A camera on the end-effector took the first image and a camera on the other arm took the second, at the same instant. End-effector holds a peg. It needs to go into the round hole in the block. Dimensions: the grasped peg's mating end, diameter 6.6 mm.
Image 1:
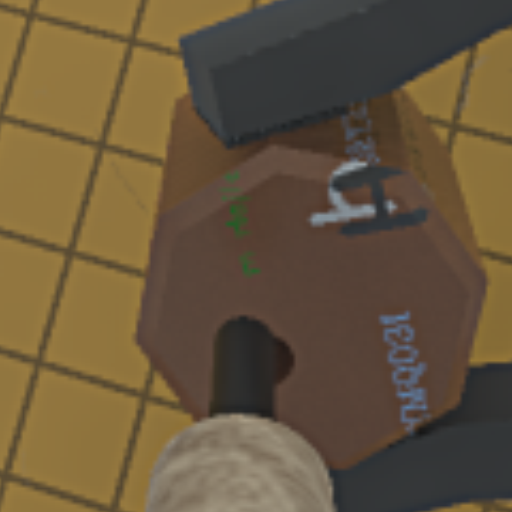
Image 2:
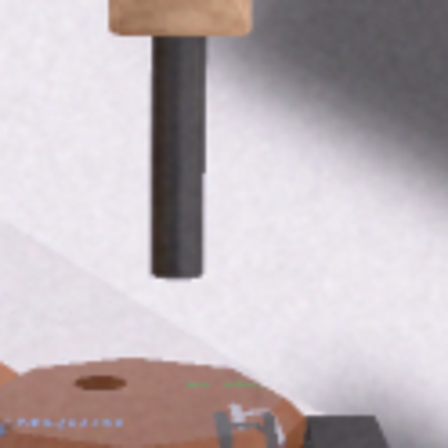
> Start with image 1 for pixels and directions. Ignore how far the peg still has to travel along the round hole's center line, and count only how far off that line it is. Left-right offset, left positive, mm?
2 mm

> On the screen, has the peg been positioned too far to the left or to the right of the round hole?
It has been positioned too far to the left.

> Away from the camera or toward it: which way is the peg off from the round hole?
toward

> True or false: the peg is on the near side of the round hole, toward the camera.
True

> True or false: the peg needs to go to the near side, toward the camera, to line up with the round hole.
False
